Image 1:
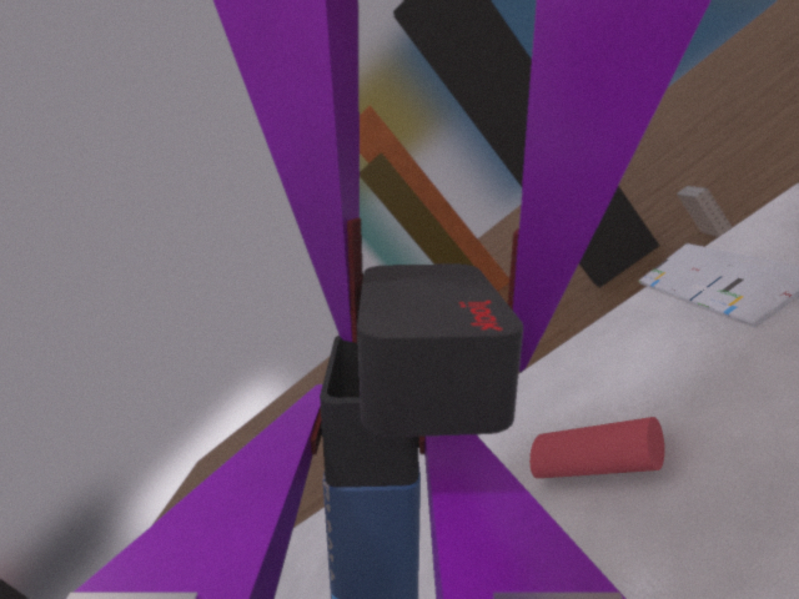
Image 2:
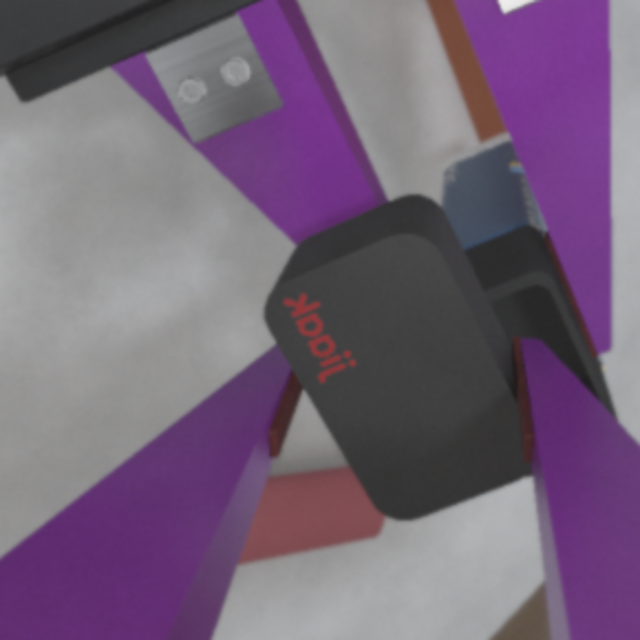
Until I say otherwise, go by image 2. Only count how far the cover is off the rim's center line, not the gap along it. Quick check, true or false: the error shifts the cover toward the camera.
True
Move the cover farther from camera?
Yes
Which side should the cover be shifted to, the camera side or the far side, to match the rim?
The far side, 16 mm.
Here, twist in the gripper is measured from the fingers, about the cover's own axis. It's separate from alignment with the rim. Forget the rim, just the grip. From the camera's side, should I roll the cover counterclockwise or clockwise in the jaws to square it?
clockwise
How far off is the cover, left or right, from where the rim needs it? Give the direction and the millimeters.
20 mm left
